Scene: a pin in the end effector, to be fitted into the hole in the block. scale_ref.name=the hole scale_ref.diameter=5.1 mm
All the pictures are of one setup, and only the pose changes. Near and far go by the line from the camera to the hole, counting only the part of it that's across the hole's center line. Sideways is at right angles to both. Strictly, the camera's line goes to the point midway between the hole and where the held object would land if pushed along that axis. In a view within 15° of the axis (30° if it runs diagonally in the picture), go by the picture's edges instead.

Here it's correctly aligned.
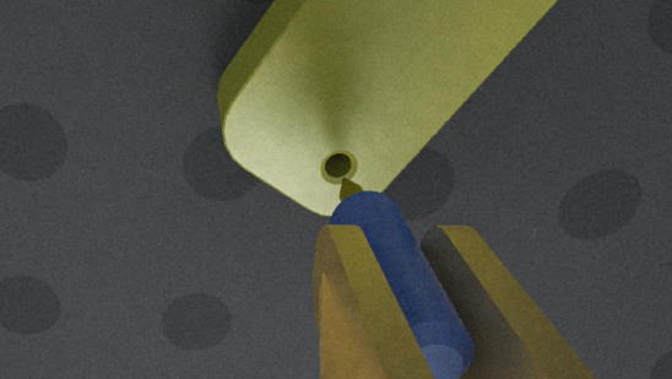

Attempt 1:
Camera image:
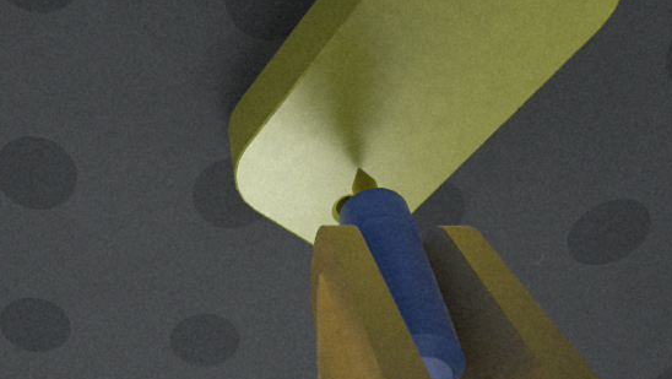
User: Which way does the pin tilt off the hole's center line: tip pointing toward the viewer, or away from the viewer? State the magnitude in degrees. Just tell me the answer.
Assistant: away, 2°

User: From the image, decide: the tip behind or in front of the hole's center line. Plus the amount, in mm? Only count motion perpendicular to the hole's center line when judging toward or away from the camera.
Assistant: in front, 8 mm

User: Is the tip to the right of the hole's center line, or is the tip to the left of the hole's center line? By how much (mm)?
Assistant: right, 4 mm

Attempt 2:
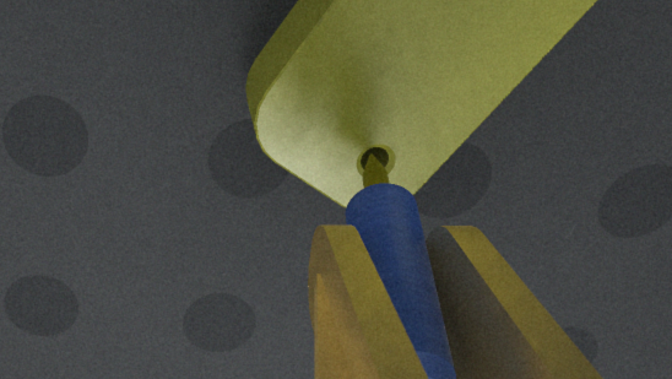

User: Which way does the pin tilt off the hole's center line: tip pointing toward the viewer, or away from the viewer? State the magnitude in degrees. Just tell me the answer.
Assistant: toward, 5°

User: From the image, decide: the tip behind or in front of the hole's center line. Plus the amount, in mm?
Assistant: in front, 2 mm

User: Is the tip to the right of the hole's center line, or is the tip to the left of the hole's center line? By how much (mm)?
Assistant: 0 mm

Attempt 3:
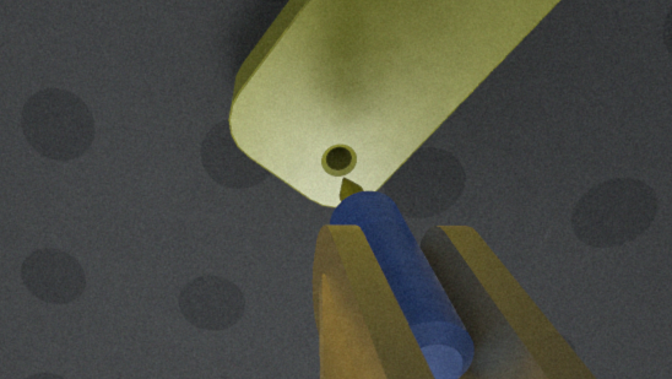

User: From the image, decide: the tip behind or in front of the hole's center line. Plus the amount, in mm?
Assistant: in front, 2 mm

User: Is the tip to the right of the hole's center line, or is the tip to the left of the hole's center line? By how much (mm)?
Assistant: 0 mm

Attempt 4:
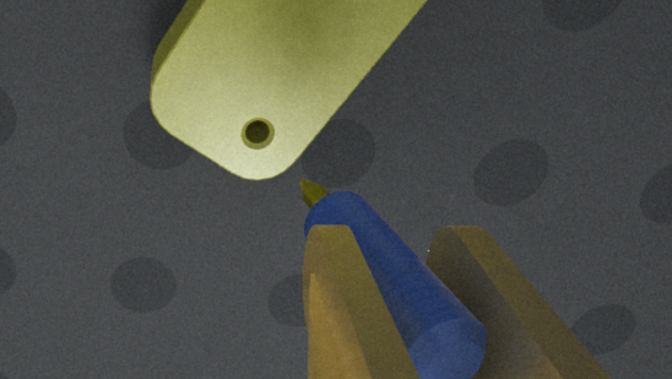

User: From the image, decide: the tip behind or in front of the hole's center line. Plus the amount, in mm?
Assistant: behind, 2 mm

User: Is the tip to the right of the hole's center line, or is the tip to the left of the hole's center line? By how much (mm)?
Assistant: right, 5 mm

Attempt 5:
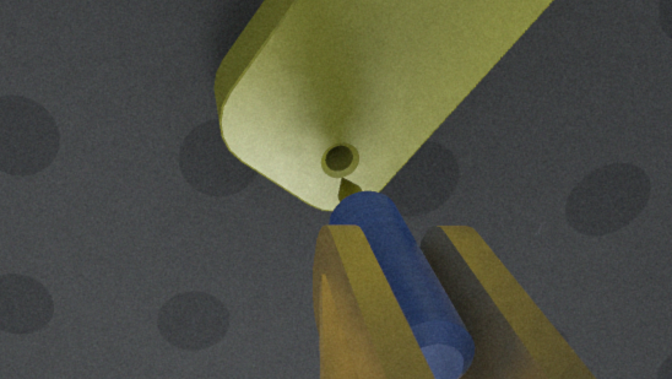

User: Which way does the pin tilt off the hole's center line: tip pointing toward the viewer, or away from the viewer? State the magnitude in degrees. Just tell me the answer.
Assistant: 0°

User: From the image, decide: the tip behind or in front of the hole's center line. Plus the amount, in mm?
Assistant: behind, 3 mm

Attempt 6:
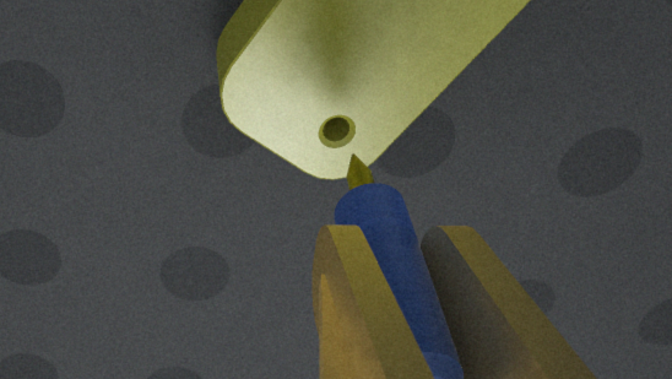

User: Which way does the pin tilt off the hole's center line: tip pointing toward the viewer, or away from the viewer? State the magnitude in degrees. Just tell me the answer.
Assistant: toward, 3°

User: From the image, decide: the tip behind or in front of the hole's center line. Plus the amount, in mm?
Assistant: behind, 1 mm

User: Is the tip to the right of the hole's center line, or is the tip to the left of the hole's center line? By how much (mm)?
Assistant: right, 1 mm

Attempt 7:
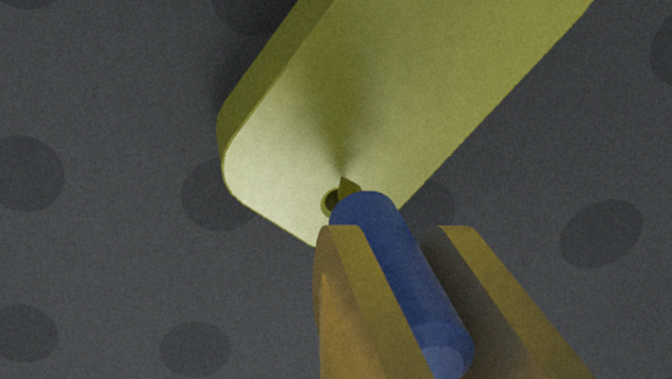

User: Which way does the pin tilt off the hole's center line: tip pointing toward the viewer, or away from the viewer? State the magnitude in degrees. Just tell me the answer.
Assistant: 0°

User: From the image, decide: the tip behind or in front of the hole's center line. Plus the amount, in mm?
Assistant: in front, 5 mm

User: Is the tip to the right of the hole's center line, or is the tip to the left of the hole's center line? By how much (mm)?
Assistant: right, 2 mm
